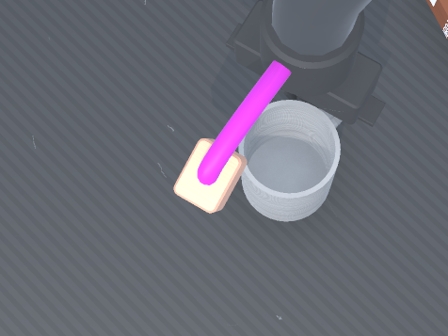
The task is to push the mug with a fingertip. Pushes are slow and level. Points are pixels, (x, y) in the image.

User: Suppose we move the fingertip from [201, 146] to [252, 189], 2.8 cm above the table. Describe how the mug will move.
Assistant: It slides, and turns counterclockwise by about 35° (seen from above).
